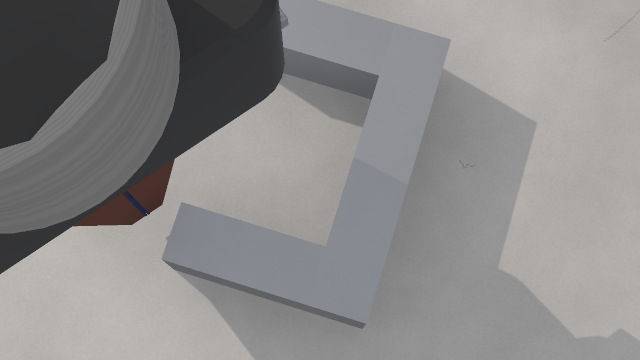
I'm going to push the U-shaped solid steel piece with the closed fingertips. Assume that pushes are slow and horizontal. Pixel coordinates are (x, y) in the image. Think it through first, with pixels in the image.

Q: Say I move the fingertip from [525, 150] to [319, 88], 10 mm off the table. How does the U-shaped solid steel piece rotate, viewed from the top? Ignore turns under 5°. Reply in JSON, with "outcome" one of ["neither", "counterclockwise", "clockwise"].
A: Center of mass: [331, 162]
Looking along the push, its line passes 28 mm right of the center of mass.
Pushing on the right turns it counterclockwise.
Answer: {"outcome": "counterclockwise"}
